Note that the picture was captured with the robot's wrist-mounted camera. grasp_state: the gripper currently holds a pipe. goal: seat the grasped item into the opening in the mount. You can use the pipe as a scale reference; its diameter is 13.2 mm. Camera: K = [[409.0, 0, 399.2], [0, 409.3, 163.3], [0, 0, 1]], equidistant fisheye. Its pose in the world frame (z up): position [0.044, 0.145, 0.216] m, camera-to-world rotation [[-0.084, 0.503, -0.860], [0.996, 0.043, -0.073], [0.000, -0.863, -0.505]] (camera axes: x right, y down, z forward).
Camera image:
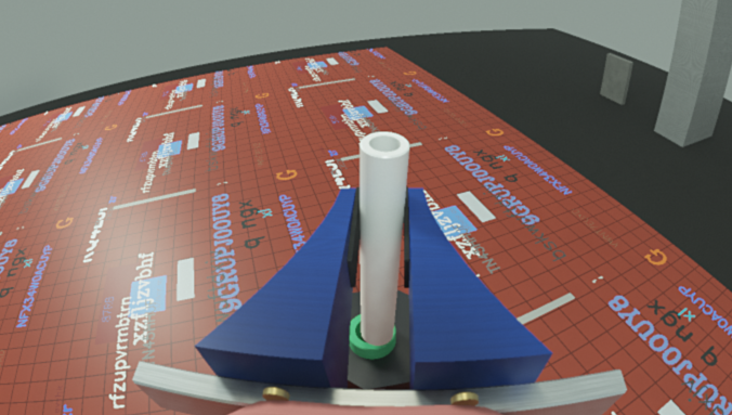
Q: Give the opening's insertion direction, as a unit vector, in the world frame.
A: [0.00, 0.00, -1.00]

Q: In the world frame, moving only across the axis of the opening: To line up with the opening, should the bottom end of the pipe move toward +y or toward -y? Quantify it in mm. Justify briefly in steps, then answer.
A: Move to the right ≈ -2.4 mm, along [-0.18, 0.98, 0.00]
Move further from the camera ≈ 5.1 mm, along [-0.98, -0.18, 0.00]
y: -2.4 × 0.98 + 5.1 × -0.18 = -3.3 mm
So: 3.3 mm -y

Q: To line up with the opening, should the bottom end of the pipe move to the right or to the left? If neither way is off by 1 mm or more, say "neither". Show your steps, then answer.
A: Leading end at (377, 332), opening at (371, 330)
Gap along the axis ≈ 5.1 mm
Pushed straight in, it lands at (377, 339)
Its miss has a component of 5.6 px to the right
Scale that way ≈ 2.36 px/mm
Offset = 5.6 / 2.36 = 2.4 mm
So: Left

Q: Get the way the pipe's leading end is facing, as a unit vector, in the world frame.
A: [-0.05, -0.06, -1.00]

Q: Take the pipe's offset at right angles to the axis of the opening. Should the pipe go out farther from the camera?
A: Yes

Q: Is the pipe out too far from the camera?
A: No

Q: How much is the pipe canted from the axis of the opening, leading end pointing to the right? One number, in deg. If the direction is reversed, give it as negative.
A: -3

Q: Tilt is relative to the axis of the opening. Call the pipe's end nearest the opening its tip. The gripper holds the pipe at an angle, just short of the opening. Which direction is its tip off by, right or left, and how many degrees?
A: Left, 3 degrees

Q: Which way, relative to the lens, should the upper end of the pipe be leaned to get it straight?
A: Away from the lens

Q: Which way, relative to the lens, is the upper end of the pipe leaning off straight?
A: Toward the lens

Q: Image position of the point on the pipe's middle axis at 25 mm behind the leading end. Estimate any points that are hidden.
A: (378, 295)

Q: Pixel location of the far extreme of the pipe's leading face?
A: (376, 319)

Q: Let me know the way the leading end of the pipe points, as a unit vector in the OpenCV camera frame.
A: [-0.06, 0.83, 0.55]

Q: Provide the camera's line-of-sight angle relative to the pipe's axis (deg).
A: 33

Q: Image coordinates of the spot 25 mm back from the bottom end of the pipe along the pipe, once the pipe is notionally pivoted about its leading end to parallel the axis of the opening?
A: (374, 292)
